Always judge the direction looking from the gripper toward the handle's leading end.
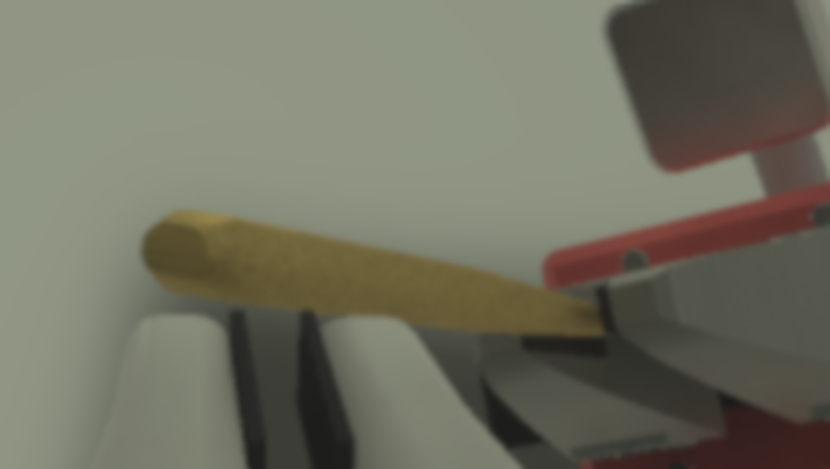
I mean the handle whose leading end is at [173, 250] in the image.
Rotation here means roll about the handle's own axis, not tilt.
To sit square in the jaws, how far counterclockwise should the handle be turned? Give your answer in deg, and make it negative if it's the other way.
-21
